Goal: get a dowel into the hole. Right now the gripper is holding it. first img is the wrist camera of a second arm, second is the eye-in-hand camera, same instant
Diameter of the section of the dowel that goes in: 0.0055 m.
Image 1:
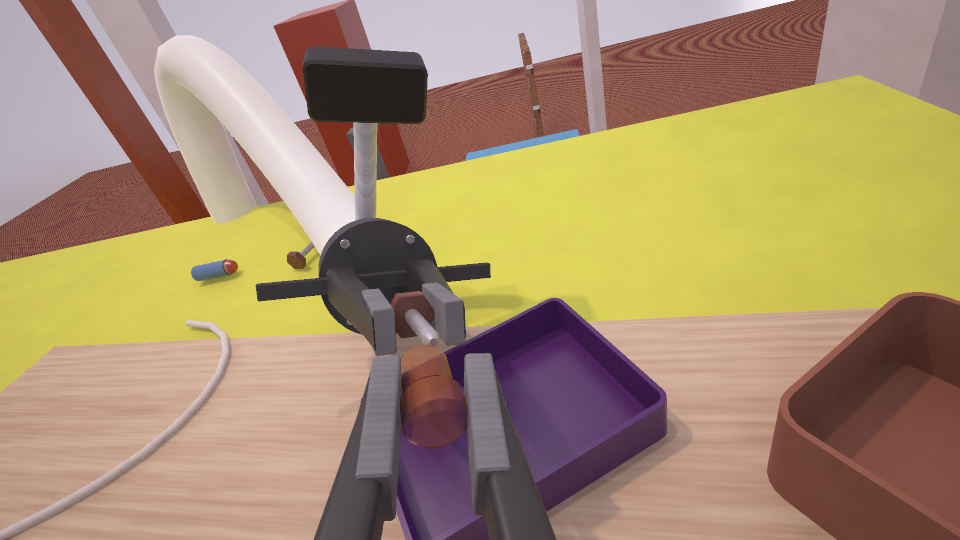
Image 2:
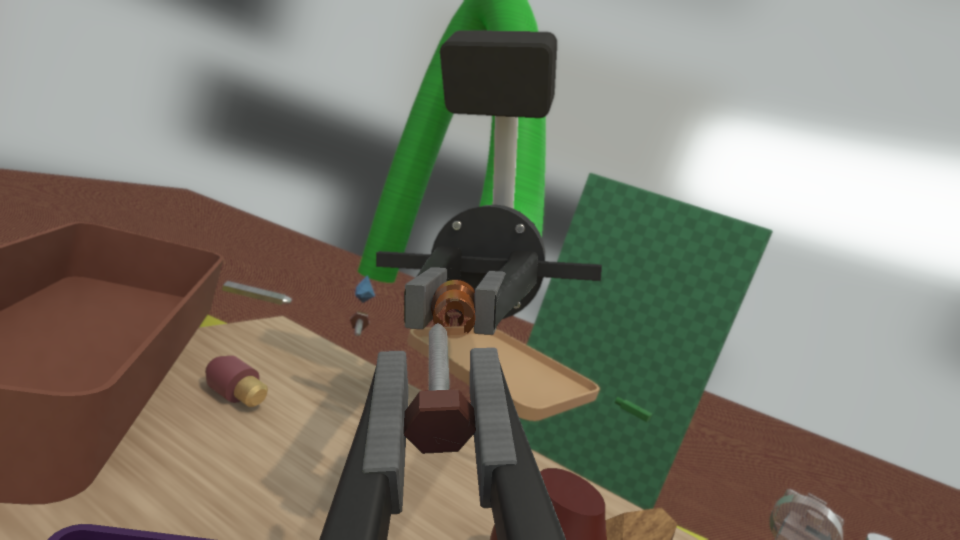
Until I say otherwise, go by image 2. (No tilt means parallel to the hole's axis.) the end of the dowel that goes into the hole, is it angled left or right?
left
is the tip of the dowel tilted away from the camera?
no
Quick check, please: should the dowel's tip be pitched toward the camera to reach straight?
No
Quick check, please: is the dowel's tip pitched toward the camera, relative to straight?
Yes
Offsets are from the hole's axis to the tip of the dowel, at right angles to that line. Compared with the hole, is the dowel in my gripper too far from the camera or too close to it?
It's too far from the camera.
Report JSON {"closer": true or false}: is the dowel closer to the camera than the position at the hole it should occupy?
{"closer": false}
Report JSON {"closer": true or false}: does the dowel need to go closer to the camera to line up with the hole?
{"closer": true}
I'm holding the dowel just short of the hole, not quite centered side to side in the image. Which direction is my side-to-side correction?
Rightward.
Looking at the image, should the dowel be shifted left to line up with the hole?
No
